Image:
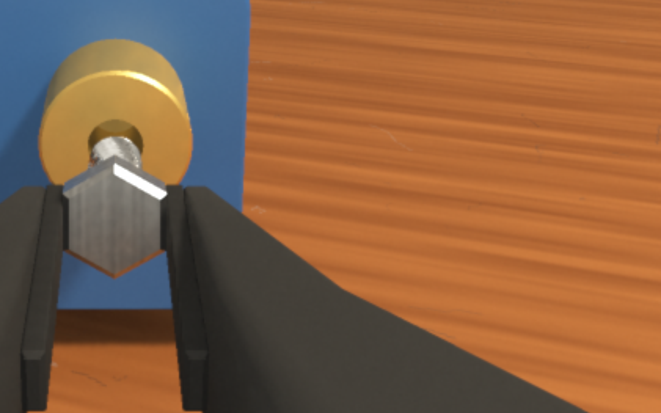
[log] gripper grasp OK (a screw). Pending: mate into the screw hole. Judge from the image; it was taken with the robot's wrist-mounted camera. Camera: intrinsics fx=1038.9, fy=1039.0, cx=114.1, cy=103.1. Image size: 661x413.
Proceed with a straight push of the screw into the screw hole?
Not yet. Swing the screw's back end 8.0° to the far side, pivoting on its tip. Move the screw 0.7 mm to the far side. Then push it straight in.
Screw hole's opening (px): (115, 145)
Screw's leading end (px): (115, 161)
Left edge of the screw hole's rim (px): (87, 145)
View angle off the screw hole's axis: 20.9°
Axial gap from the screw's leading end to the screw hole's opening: 6.5 mm
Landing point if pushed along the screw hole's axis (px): (115, 140)
